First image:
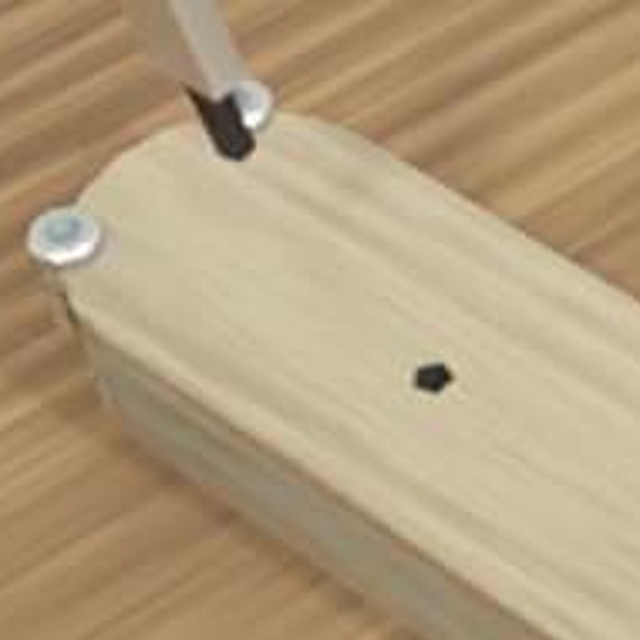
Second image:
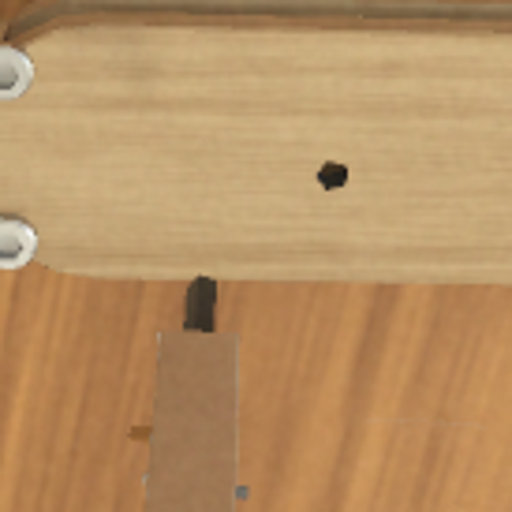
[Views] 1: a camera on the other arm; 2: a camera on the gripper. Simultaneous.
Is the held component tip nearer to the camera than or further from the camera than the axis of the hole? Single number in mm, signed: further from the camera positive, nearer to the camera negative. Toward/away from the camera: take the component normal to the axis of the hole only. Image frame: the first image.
10

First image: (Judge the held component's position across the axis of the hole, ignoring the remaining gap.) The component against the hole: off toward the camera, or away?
away

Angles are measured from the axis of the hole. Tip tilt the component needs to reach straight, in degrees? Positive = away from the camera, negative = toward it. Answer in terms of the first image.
-4°

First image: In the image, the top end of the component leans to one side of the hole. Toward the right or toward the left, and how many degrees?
Toward the left, 8°

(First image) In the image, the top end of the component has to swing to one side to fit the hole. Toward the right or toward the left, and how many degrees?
Toward the right, 8°

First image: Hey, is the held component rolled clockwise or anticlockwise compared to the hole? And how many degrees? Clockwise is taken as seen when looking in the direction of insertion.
Hard to tell from this view: somewhere between 17° clockwise and 11° anticlockwise. A closer look or another angle would help.

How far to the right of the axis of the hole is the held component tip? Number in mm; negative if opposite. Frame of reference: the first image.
-12

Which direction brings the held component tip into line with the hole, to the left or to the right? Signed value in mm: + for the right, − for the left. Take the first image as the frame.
12
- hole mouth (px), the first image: [432, 377]
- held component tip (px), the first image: [239, 151]
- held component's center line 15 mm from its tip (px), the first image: [177, 24]
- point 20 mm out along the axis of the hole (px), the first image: [398, 209]
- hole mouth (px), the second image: [332, 175]
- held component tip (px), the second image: [203, 284]
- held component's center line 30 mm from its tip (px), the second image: [191, 486]
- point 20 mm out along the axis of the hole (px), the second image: [345, 256]
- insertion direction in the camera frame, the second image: [-0.03, -0.41, 0.91]
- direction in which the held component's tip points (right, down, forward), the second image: [0.01, -0.55, 0.84]
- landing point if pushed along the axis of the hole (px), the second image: [203, 200]
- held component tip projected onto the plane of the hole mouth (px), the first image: [284, 323]
